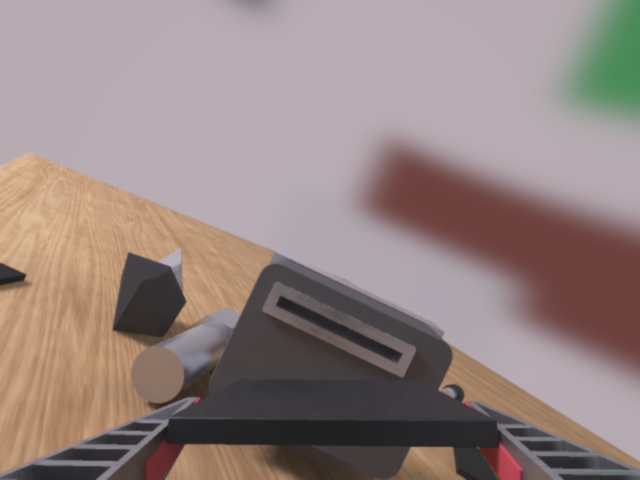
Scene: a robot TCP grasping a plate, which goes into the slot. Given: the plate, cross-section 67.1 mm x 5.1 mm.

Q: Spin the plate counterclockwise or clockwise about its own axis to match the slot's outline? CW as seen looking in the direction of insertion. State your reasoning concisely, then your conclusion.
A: Across its leading end, its midline runs from (239, 386) to (420, 387)
Matched to the slot, that would run from (249, 346) to (413, 429)
So it's rolled about 25° counterclockwise
Answer: Clockwise
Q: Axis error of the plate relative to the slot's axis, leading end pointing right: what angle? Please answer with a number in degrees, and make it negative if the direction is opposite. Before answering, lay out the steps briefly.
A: Leading end at (329, 387)
50 mm back along its center line: (330, 413)
If it were straight, that would be at (328, 462)
The difference has a component of 2.2 px right
At about 4.01 px/mm, that's 2.2 / 4.01 = 0.5 mm
Its tail end leans asin(0.5 / 50) = 1° that way, so its leading end points left
Answer: -1
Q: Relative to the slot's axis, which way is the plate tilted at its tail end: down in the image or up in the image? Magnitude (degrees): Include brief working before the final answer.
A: Leading end at (329, 387)
50 mm back along its center line: (330, 413)
If it were straight, that would be at (328, 462)
The difference has a component of 46.6 px up in the image
At about 3.98 px/mm, that's 46.6 / 3.98 = 11.7 mm
Its tail end leans asin(11.7 / 50) = 14° that way, so its leading end points down in the image
Answer: 14° up
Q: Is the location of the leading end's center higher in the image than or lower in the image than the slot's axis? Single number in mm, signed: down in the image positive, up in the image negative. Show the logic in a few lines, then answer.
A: Leading end at (329, 387), slot at (338, 329)
Gap along the axis ≈ 53.6 mm
Pushed straight in, it lands at (329, 347)
Its miss has a component of 17.8 px down in the image
Scale that way ≈ 1.99 px/mm
Offset = 17.8 / 1.99 = 8.9 mm
Answer: 8.9
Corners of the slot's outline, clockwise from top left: (280, 295), (402, 353), (397, 364), (275, 305)
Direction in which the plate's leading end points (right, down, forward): [0.02, 0.22, 0.98]
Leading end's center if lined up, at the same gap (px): (341, 363)
